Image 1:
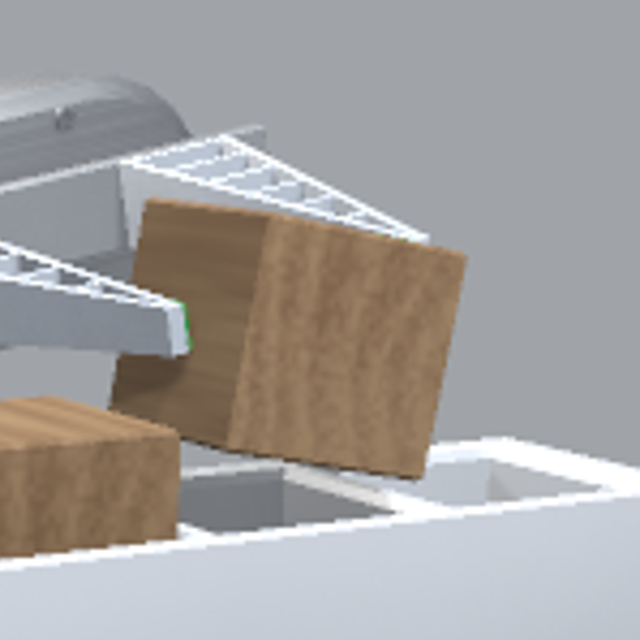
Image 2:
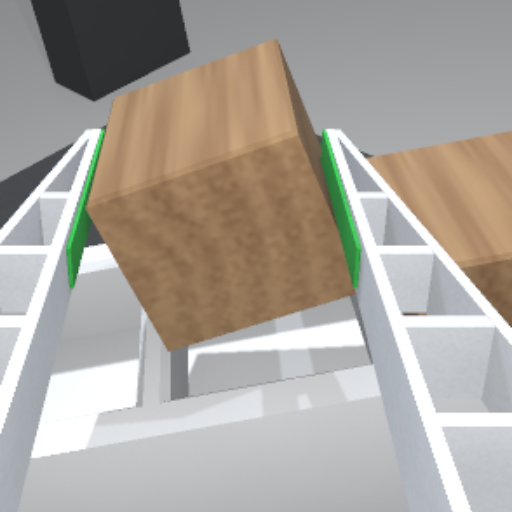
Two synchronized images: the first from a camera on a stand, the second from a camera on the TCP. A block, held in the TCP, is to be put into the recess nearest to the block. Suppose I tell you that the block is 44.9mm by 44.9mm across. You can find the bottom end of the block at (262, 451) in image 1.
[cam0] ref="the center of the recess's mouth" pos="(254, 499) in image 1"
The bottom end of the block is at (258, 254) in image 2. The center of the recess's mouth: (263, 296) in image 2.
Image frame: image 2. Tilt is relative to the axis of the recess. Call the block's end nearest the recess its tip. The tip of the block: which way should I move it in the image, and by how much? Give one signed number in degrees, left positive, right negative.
11.4°
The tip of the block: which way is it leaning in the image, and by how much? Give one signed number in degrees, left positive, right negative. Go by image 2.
-11.4°
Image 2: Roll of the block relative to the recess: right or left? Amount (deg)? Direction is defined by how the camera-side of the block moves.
2.8 degrees left
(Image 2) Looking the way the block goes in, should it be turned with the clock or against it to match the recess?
Against it
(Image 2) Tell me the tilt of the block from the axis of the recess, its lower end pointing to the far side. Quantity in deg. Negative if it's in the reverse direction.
+0.1
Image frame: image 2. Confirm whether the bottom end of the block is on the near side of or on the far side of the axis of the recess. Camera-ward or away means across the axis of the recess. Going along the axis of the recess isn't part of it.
far side
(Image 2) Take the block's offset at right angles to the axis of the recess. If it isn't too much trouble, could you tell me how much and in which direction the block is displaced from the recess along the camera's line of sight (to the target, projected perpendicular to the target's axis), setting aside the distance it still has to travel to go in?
3.3 mm away from the camera
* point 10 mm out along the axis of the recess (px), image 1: (256, 447)
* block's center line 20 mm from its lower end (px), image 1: (281, 347)
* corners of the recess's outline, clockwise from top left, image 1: (89, 489), (284, 469), (424, 509), (221, 532)
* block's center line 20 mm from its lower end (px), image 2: (228, 191)
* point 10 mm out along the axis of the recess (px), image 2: (256, 264)
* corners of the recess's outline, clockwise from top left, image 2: (170, 251), (337, 220), (383, 354), (168, 393)
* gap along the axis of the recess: 9.9 mm
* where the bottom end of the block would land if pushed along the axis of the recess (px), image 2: (265, 286)
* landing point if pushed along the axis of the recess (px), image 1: (260, 502)
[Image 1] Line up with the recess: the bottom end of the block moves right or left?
left
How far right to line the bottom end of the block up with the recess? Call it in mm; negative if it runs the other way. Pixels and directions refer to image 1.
-1.2
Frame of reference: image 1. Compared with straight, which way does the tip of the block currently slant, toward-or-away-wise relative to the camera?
Toward the camera
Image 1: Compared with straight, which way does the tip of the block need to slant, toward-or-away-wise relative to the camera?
Away from the camera
